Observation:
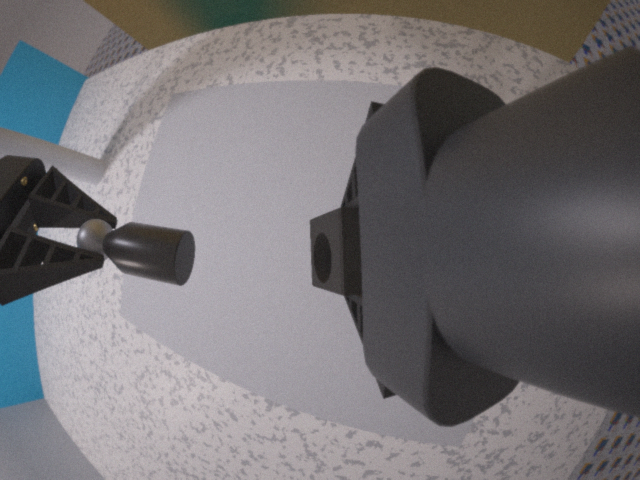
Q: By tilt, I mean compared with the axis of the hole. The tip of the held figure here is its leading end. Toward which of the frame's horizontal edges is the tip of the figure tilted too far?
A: Toward the bottom edge

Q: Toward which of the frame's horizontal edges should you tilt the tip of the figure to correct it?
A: Toward the top edge

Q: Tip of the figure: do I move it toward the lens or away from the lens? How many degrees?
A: Away from the lens, 13°

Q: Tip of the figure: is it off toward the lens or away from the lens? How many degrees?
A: Toward the lens, 13°

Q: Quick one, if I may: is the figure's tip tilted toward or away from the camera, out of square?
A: Toward

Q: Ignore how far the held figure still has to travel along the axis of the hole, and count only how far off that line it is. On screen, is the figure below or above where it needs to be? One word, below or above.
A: above

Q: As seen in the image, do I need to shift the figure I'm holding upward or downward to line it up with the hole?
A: downward
